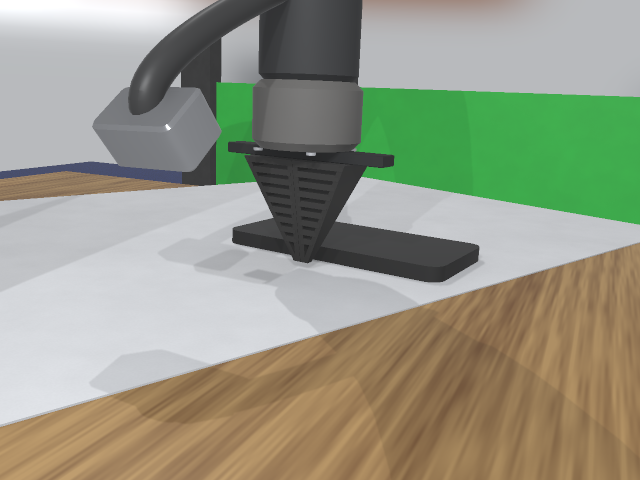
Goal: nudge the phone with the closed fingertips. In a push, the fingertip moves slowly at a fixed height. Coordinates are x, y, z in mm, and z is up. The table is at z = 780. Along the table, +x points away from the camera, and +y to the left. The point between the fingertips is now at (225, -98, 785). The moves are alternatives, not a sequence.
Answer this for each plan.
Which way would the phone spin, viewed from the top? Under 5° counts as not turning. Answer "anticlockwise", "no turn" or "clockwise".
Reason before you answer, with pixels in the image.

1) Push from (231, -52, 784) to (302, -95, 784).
Center of mass: (351, 243)
Path: (225, 255) to (301, 232)
Looking along the push, its line passes 43 mm left of the center of mass.
Pushing on the left turns it clockwise.
Answer: clockwise

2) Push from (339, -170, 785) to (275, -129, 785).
Center of mass: (351, 243)
Path: (402, 225) to (352, 243)
The line of the push goes through the center of mass.
That leaves almost no lever to turn it.
Answer: no turn

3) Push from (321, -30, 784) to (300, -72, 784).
Center of mass: (351, 243)
Path: (212, 223) to (268, 232)
Looking along the push, its line passes 1 mm right of the center of mass.
That leaves almost no lever to turn it.
Answer: no turn
